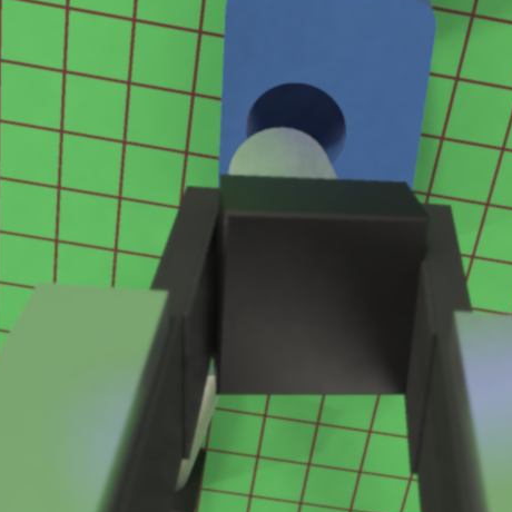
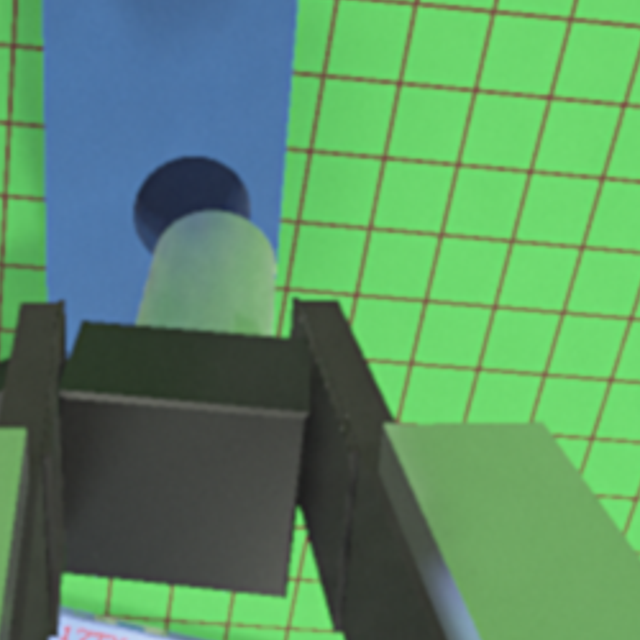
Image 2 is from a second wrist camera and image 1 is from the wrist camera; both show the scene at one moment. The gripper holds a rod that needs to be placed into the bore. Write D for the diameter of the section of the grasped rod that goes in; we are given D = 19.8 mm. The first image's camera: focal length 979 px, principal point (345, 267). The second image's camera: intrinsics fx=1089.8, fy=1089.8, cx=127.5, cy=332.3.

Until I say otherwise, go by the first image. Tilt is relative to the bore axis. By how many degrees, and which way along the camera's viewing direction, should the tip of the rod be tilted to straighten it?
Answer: 7° toward the camera

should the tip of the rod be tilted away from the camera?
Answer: no

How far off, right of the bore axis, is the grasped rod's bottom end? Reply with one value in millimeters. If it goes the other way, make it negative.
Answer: -2

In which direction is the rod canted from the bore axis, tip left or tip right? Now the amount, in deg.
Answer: Left, 8°

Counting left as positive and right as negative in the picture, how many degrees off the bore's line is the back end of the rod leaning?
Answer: -8°

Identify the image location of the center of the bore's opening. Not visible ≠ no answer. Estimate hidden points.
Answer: (296, 131)

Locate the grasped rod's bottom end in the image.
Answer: (280, 177)

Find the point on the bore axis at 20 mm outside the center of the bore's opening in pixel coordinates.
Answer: (291, 167)

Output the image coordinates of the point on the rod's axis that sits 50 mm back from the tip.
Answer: (313, 284)

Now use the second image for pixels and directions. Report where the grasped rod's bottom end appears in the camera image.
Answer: (214, 267)

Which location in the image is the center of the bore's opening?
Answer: (192, 213)

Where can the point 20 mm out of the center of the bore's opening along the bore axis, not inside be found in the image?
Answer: (200, 252)

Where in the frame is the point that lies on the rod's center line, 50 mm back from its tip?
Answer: (183, 457)

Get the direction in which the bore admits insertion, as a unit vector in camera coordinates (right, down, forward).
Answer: [-0.01, -0.43, 0.90]

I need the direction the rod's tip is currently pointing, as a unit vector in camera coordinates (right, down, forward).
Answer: [0.14, -0.52, 0.84]

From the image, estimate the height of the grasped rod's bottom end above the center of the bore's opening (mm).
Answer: 26 mm

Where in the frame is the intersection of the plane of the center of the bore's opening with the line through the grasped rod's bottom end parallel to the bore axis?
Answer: (201, 214)

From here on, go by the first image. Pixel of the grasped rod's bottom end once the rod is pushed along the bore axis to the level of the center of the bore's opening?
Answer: (287, 129)
